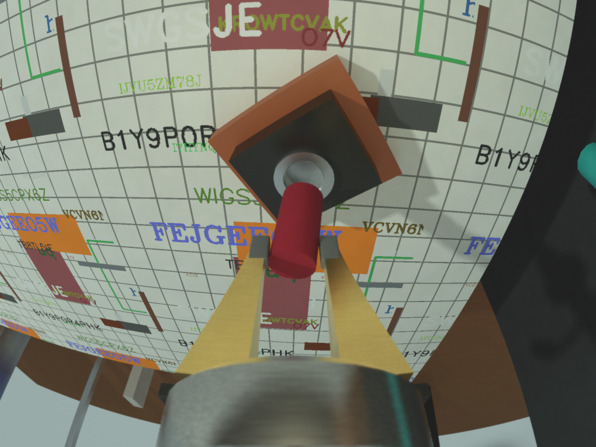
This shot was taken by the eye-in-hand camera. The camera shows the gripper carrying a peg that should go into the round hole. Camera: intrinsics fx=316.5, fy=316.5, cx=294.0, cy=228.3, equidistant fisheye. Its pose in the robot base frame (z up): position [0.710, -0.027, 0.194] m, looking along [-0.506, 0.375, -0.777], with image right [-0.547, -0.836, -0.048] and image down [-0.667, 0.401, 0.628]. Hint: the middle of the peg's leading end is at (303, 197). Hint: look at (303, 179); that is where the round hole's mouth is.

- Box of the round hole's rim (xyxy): [284, 162, 322, 195]
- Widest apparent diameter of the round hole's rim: 38 px
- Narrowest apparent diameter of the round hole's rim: 33 px
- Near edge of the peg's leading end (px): (303, 182)
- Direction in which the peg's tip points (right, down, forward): [0.13, -0.74, 0.66]
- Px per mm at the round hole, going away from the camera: 1.2
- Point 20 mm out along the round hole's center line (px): (303, 195)
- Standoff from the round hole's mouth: 19.8 mm
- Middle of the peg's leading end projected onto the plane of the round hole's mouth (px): (303, 182)
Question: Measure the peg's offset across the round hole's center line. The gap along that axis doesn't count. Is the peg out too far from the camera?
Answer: Yes
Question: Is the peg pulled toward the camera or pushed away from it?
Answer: pushed
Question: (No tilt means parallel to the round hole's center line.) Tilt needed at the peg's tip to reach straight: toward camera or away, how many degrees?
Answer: Away, 9.2°
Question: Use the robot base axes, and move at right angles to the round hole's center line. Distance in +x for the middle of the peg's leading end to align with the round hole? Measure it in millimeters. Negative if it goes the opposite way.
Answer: 1.9
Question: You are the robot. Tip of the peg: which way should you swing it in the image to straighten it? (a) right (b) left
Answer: b
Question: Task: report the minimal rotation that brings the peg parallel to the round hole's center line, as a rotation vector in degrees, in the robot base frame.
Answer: [9, 5, 0]
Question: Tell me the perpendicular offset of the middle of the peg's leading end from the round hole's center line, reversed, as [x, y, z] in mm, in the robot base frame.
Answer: [1.9, -1.2, 0.0]
